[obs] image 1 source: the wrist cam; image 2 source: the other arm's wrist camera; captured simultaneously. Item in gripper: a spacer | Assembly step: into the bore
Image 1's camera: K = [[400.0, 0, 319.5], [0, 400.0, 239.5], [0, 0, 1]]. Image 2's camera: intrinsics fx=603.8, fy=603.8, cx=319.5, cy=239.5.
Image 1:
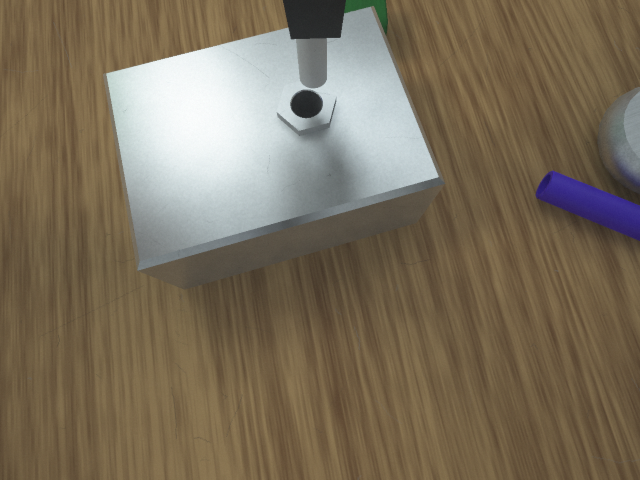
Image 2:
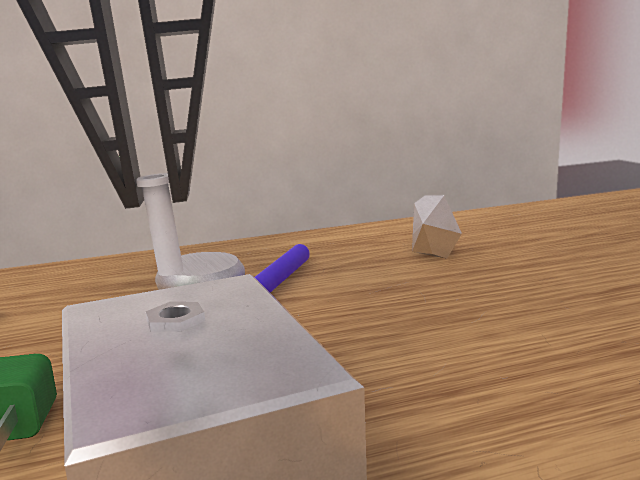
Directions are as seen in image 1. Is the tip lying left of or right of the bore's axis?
right

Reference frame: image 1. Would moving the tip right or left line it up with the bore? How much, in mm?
left, 2.5 mm

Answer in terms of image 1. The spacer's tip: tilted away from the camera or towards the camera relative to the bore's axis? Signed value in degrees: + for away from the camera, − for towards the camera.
-3

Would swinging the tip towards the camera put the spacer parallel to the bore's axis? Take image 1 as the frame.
no
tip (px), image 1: x=313, y=76
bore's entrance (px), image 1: x=306, y=103
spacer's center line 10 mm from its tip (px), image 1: x=312, y=49
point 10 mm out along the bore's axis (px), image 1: x=304, y=83
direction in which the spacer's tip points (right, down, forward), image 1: [0.02, 0.32, 0.95]
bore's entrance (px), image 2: x=174, y=311
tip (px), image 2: x=171, y=271
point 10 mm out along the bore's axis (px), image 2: x=171, y=282
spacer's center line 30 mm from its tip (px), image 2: x=153, y=178
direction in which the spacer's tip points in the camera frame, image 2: [0.10, 0.95, 0.28]
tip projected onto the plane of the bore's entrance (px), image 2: x=175, y=308
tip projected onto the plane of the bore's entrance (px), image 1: x=314, y=103

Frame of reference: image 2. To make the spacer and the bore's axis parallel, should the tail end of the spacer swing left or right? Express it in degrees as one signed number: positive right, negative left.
3

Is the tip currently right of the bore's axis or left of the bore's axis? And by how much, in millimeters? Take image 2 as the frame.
right, 0.3 mm
